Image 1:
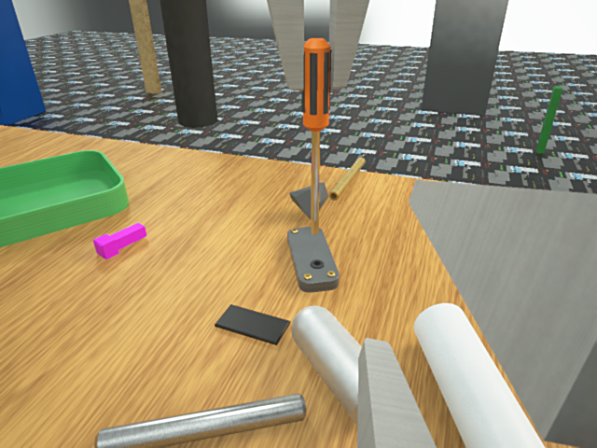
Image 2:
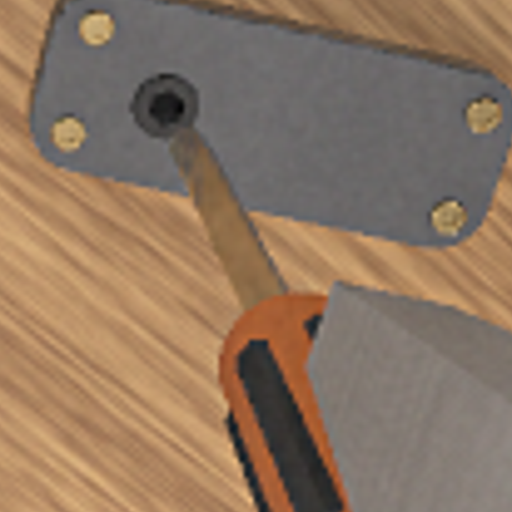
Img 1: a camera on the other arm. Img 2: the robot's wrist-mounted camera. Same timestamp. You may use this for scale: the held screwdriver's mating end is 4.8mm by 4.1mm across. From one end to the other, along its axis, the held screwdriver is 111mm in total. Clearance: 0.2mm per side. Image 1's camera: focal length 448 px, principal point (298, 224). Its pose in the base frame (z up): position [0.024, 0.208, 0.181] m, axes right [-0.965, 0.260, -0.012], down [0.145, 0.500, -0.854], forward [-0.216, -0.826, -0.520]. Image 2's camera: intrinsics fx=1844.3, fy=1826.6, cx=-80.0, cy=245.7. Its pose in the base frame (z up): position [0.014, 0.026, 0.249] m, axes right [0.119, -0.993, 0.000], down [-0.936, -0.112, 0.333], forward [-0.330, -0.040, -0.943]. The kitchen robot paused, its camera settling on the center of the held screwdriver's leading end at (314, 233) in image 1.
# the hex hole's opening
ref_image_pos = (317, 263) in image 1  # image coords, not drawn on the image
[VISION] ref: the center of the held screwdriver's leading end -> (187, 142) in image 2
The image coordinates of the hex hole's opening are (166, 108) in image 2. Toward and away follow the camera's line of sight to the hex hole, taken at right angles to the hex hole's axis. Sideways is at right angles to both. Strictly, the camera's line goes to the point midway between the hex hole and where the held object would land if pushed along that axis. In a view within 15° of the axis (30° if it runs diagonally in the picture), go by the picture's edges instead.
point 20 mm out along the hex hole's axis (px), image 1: (317, 237)
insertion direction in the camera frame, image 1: [0.01, 0.85, 0.52]
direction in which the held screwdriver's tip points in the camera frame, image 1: [0.01, 0.85, 0.52]
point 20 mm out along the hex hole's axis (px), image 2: (187, 150)
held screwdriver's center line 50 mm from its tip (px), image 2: (258, 286)
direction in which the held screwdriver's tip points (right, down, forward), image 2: [0.00, -0.33, 0.94]
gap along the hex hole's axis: 24 mm
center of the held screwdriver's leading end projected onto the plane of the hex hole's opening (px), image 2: (163, 93)
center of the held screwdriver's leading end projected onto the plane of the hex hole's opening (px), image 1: (314, 264)

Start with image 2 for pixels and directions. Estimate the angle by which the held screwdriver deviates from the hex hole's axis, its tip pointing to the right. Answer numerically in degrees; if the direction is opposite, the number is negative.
0

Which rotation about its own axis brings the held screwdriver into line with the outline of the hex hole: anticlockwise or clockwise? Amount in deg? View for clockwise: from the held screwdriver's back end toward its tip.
Unclear from this view: probably between 21° clockwise and 14° anticlockwise. I'd look again from closer, or from another side.

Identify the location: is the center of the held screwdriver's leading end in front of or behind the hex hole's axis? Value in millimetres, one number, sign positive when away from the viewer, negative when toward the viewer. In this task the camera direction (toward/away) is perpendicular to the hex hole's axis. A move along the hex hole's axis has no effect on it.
-2
